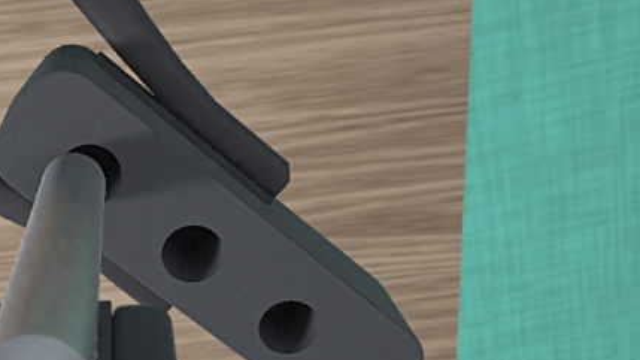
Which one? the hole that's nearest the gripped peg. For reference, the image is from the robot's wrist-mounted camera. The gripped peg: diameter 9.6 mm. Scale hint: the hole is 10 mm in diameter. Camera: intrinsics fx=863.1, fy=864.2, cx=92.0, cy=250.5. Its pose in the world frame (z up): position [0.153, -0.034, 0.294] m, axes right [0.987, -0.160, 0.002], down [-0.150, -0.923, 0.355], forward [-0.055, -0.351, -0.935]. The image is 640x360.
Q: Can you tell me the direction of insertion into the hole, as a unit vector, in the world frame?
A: [0.03, 0.04, -1.00]

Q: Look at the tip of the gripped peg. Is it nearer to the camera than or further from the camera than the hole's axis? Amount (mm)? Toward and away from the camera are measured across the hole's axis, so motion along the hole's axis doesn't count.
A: Further, 0.8 mm

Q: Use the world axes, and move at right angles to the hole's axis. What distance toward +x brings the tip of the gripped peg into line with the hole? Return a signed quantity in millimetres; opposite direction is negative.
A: 2.4

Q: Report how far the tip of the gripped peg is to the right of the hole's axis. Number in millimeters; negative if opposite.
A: -2.3

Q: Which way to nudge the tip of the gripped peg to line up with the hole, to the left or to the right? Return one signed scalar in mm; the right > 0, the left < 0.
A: 2.3

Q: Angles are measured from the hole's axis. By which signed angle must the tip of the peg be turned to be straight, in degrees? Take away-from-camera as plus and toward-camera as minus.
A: -3.8°

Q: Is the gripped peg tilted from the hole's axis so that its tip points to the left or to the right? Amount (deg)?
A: Right, 0.7°

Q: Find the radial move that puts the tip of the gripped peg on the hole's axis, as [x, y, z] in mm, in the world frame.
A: [2.4, 0.1, 0.1]

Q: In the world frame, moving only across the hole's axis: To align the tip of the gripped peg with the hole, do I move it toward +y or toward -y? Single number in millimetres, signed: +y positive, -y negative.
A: 0.1

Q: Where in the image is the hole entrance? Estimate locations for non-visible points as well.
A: (89,175)

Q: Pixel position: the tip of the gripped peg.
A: (73,184)

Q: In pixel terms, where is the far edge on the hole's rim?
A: (86,205)

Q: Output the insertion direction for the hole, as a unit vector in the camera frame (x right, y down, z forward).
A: [0.02, -0.40, 0.92]

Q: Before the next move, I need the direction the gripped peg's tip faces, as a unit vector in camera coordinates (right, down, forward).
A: [0.03, -0.33, 0.94]

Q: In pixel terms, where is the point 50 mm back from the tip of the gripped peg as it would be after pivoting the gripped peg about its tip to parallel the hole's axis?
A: (51,349)

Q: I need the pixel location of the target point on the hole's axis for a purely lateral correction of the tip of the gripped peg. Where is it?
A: (89,180)

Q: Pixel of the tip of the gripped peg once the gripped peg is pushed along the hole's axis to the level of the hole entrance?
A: (74,178)

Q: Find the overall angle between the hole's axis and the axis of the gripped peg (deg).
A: 3.8°
